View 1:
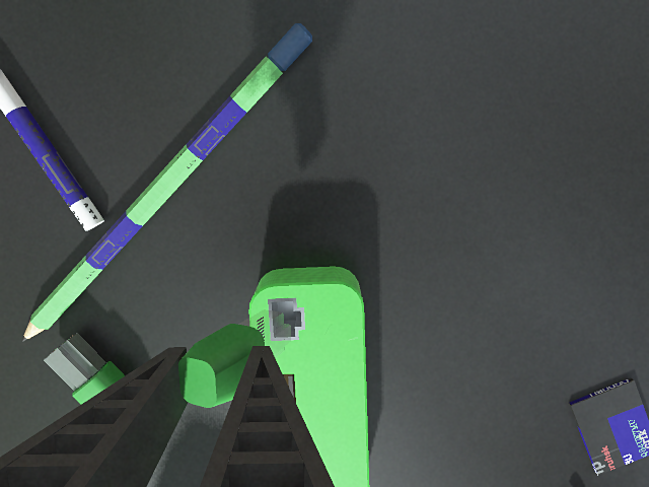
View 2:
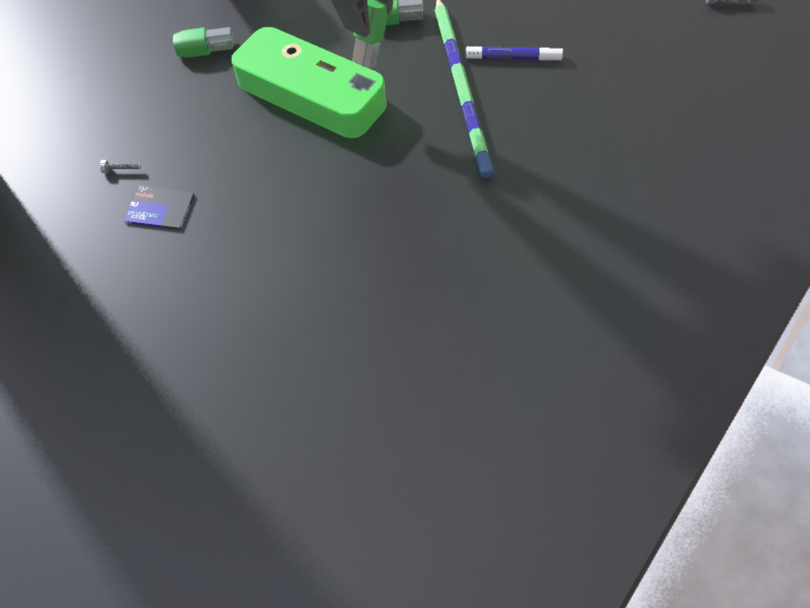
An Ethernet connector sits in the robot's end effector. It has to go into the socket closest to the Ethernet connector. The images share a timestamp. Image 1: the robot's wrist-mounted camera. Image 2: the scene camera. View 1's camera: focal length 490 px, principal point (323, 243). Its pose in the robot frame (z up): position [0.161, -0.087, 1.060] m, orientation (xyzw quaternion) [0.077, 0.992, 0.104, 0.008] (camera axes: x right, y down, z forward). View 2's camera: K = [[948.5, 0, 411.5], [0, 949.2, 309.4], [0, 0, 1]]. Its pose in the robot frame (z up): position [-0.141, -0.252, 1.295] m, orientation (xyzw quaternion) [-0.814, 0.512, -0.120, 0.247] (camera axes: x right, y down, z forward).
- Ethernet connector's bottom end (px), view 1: (274, 329)
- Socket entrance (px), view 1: (283, 319)
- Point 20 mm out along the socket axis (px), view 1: (277, 345)
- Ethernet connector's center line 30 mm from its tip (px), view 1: (208, 374)
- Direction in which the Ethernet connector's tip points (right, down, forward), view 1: [0.43, -0.19, 0.88]
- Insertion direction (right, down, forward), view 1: [0.00, -0.21, 0.98]
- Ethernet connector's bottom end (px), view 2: (363, 64)
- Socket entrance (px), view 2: (362, 81)
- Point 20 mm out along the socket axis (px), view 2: (358, 54)
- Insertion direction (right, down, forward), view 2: [0.06, 0.52, 0.85]
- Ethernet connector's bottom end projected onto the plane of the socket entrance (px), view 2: (366, 81)
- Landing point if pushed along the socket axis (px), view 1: (278, 314)
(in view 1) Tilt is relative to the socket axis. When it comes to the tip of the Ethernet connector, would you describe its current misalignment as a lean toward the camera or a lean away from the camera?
Toward
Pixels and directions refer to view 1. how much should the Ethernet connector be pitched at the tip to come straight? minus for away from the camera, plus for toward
-6.9°
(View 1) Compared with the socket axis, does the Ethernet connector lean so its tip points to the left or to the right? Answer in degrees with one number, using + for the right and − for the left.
24.4
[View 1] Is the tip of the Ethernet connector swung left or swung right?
It's swung right.
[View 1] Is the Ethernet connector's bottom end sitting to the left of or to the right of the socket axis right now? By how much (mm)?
Left, 2 mm
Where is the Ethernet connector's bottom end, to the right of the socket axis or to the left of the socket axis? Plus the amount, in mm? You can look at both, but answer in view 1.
Left, 2 mm
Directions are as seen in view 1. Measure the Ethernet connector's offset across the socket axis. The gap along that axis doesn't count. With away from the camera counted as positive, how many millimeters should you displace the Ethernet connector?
1 mm
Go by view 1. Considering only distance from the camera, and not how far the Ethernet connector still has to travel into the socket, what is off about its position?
It is too close to the camera
